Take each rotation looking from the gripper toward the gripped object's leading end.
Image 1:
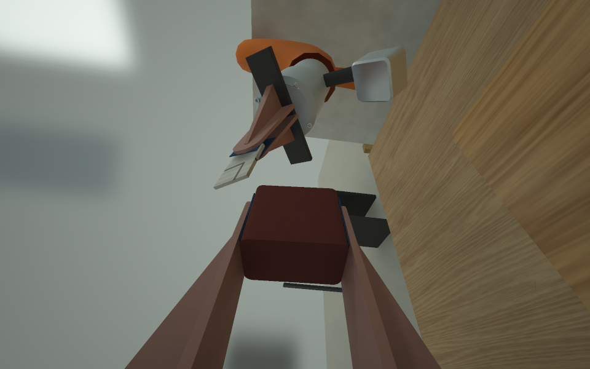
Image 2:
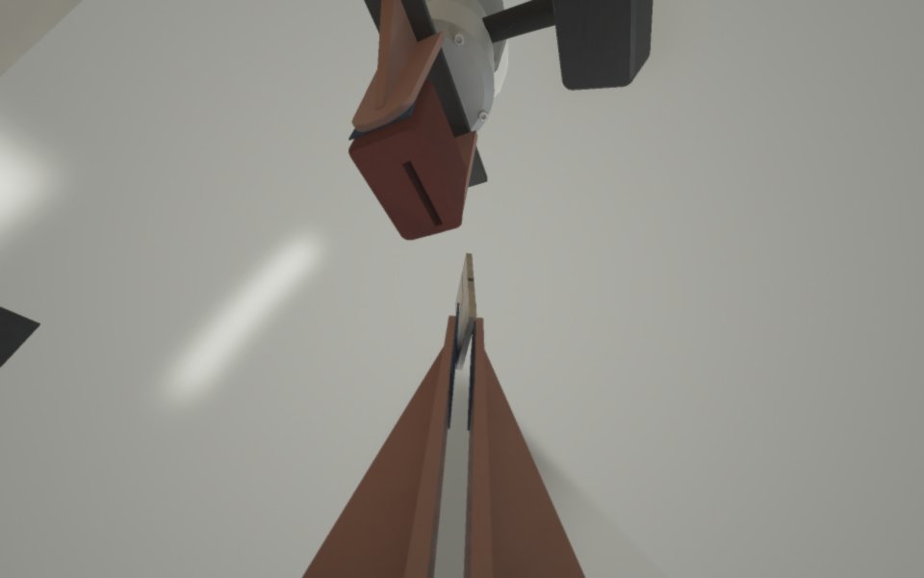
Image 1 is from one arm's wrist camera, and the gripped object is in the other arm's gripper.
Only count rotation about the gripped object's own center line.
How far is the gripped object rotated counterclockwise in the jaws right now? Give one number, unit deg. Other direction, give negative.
-7
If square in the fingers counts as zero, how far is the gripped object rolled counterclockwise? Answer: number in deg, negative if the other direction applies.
-7
